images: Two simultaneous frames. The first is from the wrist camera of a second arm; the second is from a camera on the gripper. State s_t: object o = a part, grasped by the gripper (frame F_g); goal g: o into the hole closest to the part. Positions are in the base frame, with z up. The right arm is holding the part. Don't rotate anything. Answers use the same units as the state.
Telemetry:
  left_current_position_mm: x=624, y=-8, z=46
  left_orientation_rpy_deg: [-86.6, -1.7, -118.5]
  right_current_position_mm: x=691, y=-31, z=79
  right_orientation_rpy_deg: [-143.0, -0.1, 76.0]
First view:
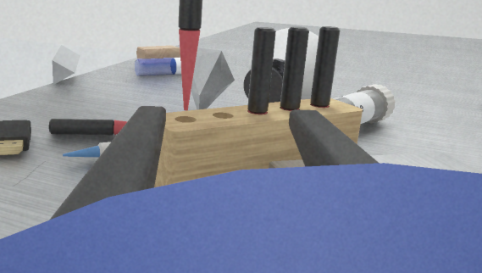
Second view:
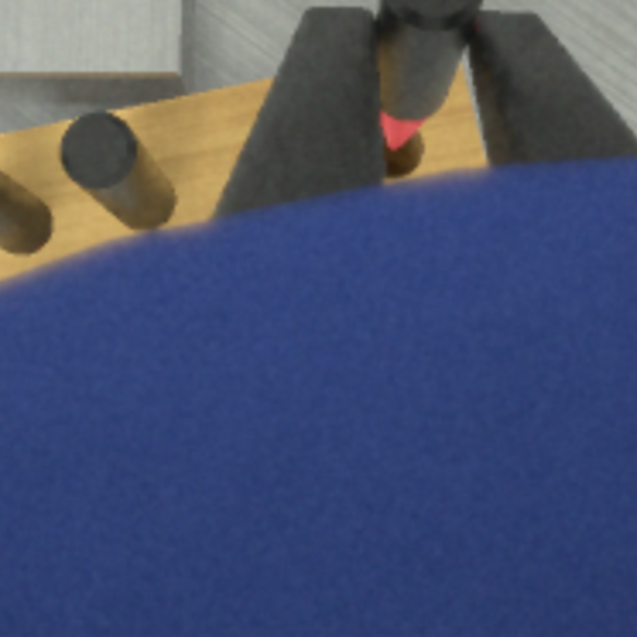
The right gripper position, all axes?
x=691, y=-31, z=79
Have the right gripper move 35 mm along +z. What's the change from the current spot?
x=0, y=0, z=35
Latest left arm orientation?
[-86.6, -1.7, -118.5]
